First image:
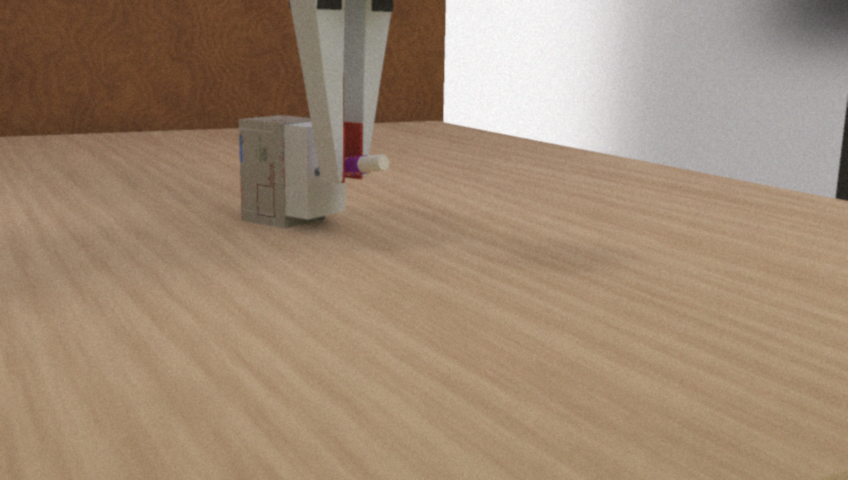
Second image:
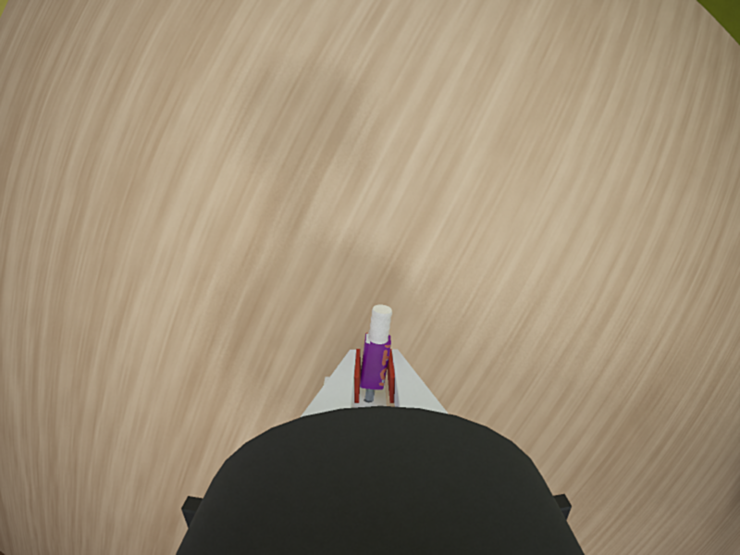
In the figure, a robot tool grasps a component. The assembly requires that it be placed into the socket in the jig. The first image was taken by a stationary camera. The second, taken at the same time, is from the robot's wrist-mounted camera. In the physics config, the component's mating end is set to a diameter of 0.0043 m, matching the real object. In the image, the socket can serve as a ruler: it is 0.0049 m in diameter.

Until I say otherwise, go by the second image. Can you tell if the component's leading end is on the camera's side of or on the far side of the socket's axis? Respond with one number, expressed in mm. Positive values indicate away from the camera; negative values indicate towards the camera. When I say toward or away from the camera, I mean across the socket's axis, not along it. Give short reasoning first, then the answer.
The second image: tip at (369, 398), socket at (368, 400)
The first image: tip at (319, 169), socket at (317, 172)
Let g be the gap along the axis, d the offset away from the second image's camera, and s the offset to the right in the second image
s ≈ 0.3 mm
In the second image it looks 0.9 mm out along the axis: 0.87 g + 0.5 d = 0.9
In the first image it looks -1.3 mm across the axis (down is positive): 0.98 d + 0.21 s = -1.3
Solving: g = 1.8 mm, d = -1.4 mm
=> -1.4
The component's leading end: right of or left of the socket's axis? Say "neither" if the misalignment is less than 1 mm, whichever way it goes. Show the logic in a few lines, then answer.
Tip at (369, 398), socket at (368, 400)
Gap along the axis ≈ 1.8 mm
Pushed straight in, it lands at (369, 401)
Its miss has a component of 0.6 px right
Scale that way ≈ 2.09 px/mm
Offset = 0.6 / 2.09 = 0.3 mm
=> neither
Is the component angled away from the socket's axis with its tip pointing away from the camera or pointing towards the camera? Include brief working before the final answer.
If it were straight, the component would be seen about 61° from end-on
It's seen about 50° from end-on
Its rear end leans 61 - 50 = 11° towards the camera, so its tip points away from the camera
=> away
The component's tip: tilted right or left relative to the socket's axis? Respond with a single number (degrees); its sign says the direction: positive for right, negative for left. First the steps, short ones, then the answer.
Tip at (369, 398)
30 mm back along its center line: (377, 346)
If it were straight, that would be at (369, 340)
The difference has a component of 7.6 px right
At about 2.26 px/mm, that's 7.6 / 2.26 = 3.4 mm
Its rear end leans asin(3.4 / 30) = 7° that way, so its tip points left
=> -7
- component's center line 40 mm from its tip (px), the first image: (371, 163)
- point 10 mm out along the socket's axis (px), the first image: (331, 173)
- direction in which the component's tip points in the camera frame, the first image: [-0.74, 0.02, 0.68]
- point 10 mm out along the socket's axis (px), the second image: (368, 381)
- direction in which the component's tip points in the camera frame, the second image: [-0.11, 0.91, 0.40]
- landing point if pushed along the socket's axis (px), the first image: (317, 169)
